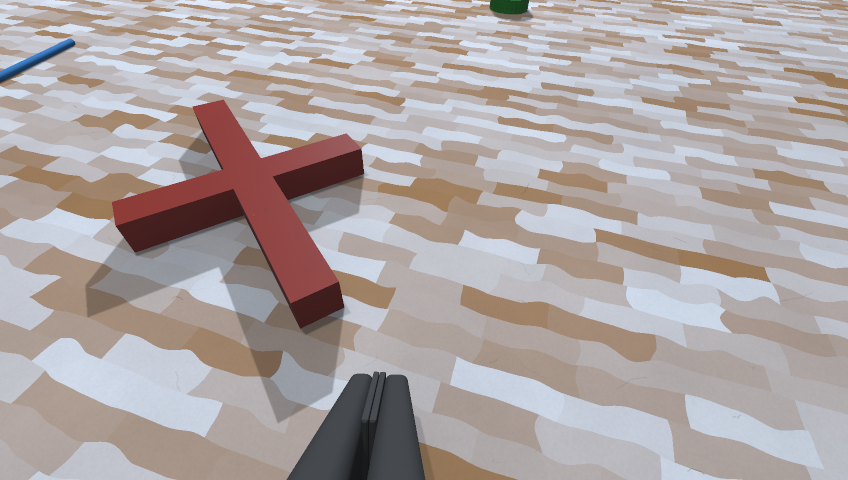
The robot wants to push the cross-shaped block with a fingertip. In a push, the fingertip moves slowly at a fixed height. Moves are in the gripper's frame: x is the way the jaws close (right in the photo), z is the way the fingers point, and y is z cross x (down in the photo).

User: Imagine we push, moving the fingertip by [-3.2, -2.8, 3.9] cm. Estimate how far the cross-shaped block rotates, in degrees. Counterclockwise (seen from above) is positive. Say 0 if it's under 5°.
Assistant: 0

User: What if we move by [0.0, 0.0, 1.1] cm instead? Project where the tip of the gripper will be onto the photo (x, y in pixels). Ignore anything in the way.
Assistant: [384, 381]
